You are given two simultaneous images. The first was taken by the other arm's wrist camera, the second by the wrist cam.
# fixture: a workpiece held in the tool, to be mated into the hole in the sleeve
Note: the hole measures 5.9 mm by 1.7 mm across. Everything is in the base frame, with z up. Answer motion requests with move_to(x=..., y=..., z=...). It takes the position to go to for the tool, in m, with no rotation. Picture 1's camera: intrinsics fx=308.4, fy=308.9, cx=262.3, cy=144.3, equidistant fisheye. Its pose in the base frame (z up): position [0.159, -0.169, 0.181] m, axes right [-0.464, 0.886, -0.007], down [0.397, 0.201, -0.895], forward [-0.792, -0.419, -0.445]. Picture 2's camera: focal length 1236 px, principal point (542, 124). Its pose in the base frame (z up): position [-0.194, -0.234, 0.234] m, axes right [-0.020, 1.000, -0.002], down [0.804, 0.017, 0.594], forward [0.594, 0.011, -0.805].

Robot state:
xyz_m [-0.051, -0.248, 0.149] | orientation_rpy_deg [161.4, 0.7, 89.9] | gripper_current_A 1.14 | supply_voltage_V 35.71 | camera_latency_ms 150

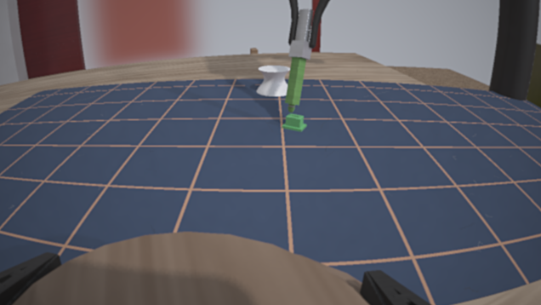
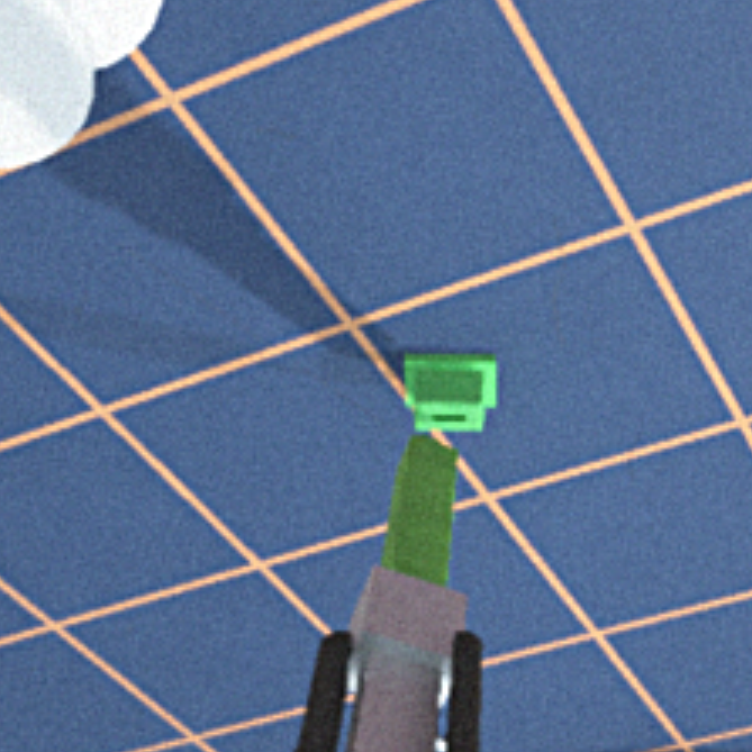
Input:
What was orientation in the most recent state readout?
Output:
[161.4, 0.7, 89.9]
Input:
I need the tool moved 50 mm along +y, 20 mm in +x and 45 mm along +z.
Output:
move_to(x=-0.031, y=-0.198, z=0.194)
